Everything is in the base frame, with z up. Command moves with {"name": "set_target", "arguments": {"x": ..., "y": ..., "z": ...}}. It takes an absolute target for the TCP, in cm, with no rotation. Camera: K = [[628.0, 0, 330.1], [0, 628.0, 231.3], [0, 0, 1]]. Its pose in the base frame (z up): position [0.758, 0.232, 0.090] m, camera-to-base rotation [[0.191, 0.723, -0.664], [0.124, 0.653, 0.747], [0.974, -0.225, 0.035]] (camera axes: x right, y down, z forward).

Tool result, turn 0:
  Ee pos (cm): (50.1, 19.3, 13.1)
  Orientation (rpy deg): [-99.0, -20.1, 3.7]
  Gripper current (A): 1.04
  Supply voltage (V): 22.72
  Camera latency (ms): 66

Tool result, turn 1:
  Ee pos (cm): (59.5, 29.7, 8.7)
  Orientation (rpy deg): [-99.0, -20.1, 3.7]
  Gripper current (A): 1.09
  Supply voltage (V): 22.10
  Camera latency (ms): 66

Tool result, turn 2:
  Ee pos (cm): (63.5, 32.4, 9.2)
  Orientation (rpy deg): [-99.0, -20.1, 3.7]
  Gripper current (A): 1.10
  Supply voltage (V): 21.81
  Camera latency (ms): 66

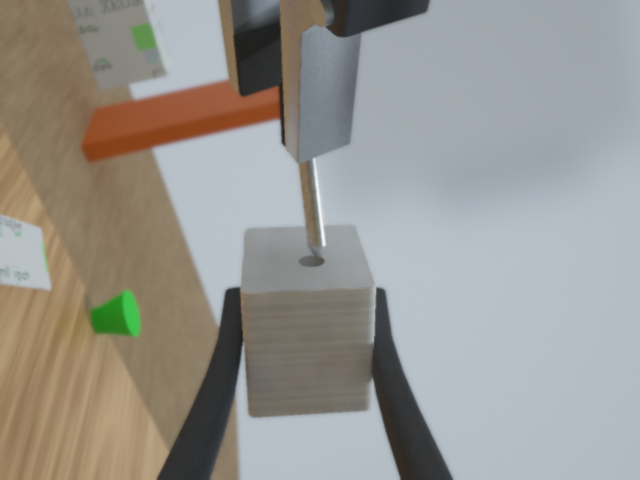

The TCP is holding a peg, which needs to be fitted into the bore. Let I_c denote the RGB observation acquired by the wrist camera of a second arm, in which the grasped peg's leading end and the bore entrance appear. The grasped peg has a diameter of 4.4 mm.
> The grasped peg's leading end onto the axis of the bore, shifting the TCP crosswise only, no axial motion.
{"name": "set_target", "arguments": {"x": 63.6, "y": 32.3, "z": 9.0}}
